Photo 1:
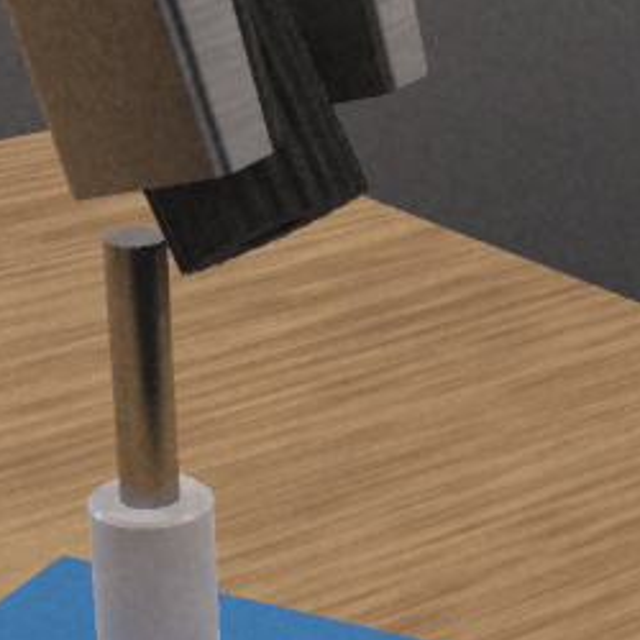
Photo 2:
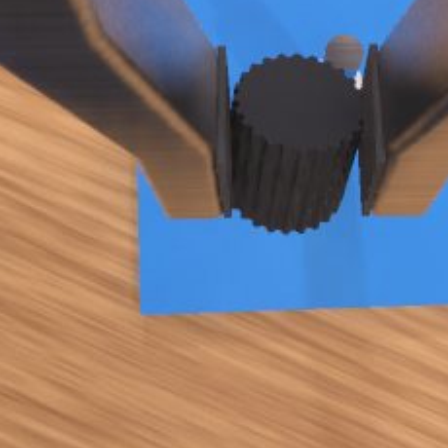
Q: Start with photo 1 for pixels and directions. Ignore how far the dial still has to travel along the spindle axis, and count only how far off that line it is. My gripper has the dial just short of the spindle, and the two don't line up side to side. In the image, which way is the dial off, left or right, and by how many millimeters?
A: Right, 14.8 mm
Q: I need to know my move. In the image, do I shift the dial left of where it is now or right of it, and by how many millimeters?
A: Left of it, 14.8 mm
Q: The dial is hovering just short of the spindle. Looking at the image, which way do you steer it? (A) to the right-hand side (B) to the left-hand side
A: B
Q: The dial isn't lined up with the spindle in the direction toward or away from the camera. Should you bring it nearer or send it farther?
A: Farther
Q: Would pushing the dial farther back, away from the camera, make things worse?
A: No
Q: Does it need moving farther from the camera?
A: Yes.
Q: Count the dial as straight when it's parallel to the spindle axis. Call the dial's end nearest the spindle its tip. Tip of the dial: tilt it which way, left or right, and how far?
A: 22.3° to the left
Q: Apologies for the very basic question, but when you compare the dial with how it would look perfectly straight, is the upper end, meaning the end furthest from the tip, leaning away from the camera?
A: Yes
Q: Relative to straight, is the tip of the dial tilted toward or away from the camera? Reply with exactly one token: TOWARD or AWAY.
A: TOWARD
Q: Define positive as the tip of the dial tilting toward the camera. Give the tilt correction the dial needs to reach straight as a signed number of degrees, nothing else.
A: -24.3
